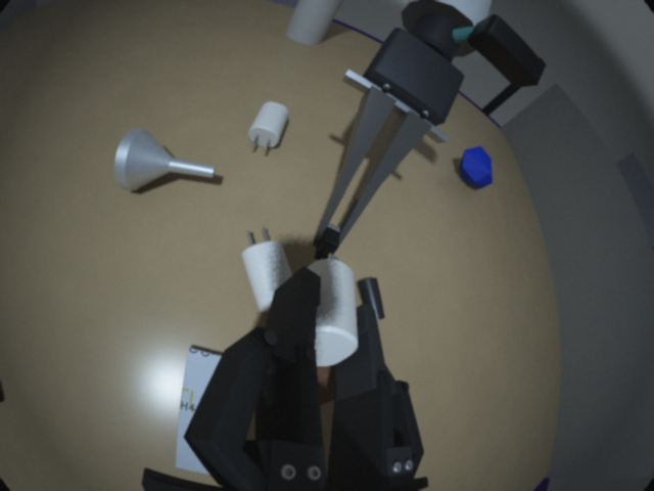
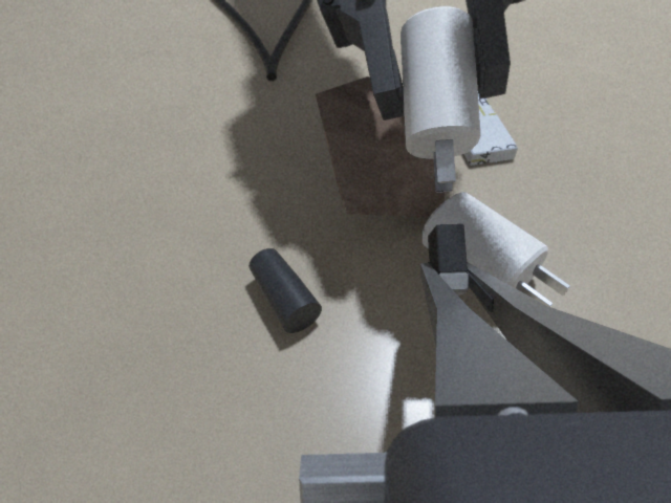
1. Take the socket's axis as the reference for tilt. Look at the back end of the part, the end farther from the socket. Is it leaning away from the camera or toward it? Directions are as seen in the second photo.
Toward it
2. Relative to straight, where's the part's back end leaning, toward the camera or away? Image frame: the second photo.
It's leaning toward the camera.
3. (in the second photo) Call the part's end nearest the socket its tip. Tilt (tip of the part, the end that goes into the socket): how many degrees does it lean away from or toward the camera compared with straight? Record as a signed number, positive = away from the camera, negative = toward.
2.5°
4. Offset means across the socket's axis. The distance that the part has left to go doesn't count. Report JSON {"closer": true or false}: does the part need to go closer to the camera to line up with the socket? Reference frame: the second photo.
{"closer": false}
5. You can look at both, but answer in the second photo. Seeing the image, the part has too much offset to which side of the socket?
The right
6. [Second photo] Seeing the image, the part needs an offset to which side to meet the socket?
The left
